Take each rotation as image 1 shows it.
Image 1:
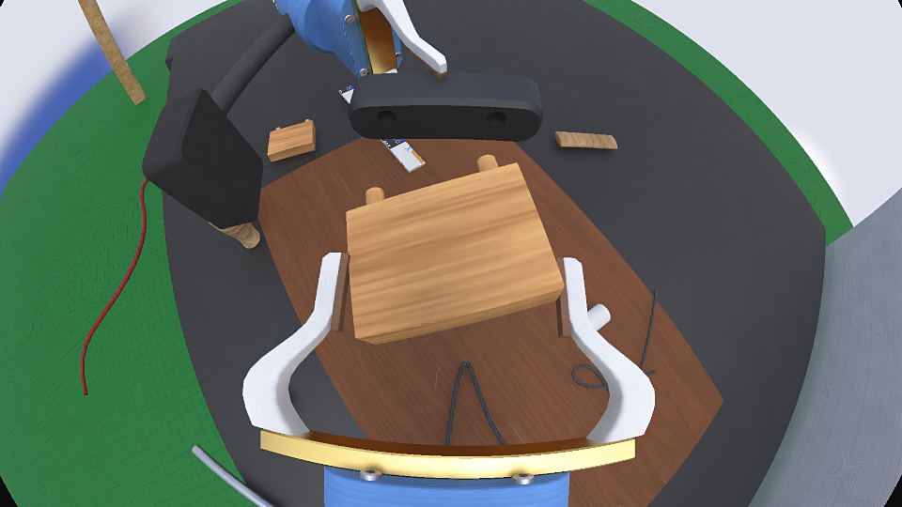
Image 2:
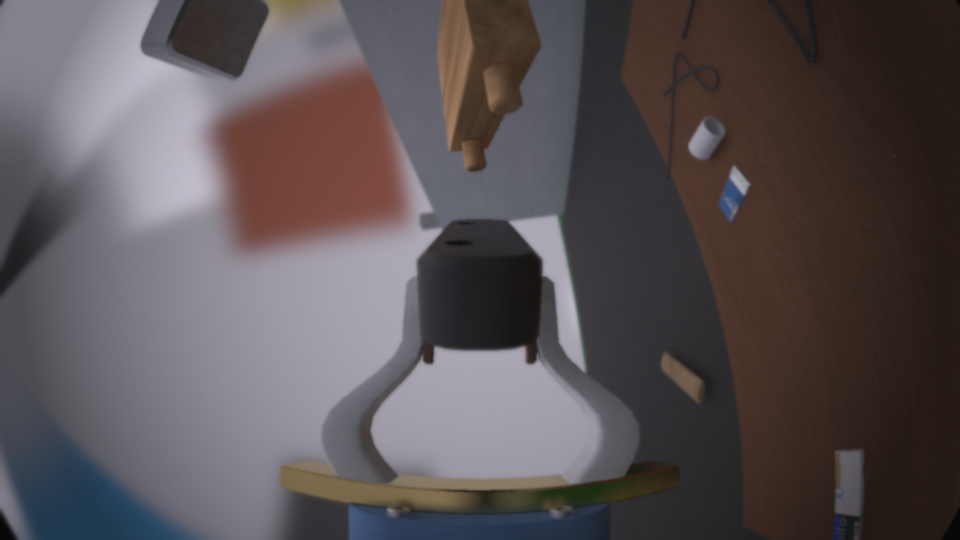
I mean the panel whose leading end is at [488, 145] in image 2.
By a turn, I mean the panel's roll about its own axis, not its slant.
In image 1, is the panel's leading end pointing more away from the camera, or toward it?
Away
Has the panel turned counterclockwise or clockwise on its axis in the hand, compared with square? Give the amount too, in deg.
Counterclockwise, 11°
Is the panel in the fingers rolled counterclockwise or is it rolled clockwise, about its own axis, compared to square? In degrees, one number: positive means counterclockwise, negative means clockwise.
11
